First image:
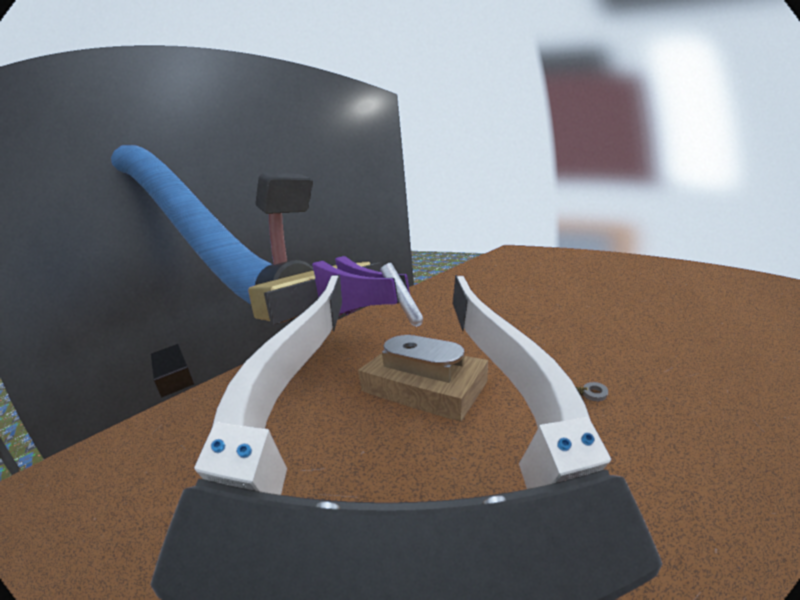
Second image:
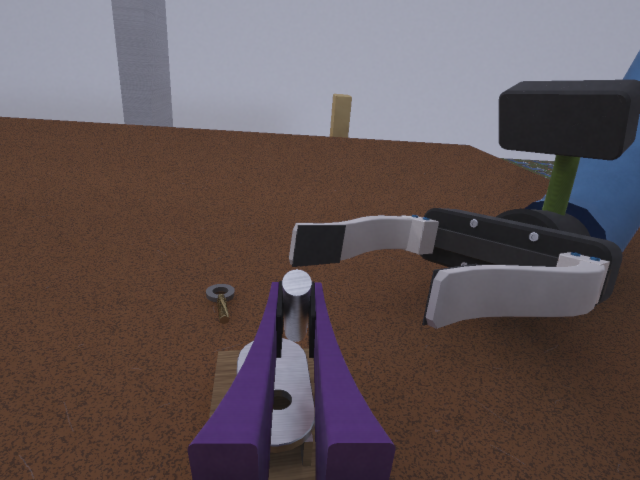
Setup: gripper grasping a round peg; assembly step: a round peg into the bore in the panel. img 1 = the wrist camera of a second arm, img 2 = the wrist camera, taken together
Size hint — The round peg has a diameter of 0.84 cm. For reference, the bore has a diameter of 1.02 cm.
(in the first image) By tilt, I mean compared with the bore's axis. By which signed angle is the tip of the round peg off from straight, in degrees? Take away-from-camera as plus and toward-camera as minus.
-24°
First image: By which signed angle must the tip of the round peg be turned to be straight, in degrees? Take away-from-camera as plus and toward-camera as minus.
+24°
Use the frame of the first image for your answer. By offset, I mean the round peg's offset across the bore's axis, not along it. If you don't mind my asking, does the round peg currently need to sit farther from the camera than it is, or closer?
farther
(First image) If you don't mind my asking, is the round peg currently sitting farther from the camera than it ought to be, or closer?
closer
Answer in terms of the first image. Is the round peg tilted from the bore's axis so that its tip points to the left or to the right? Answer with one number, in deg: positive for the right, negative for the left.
26
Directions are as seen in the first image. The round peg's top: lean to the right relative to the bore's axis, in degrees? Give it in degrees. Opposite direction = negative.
-26
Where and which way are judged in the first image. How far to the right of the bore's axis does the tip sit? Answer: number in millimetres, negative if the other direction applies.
7.4
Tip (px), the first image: (419, 325)
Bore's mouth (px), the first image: (409, 345)
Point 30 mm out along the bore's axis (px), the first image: (406, 304)
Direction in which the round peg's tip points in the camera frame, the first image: [0.50, 0.86, -0.12]
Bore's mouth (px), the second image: (278, 399)
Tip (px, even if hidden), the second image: (295, 333)
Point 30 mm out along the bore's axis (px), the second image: (281, 331)
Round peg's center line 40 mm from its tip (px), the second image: (296, 287)
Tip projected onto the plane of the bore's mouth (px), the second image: (293, 374)
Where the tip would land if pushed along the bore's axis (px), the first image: (421, 352)
